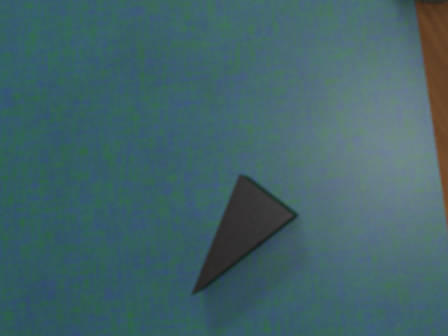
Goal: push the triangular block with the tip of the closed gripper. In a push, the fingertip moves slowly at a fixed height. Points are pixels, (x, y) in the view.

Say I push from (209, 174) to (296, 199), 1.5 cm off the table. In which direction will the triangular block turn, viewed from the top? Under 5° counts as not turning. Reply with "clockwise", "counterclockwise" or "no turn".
clockwise

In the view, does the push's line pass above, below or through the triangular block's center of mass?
Above it

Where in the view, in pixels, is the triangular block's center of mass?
(246, 227)

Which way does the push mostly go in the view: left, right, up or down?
right
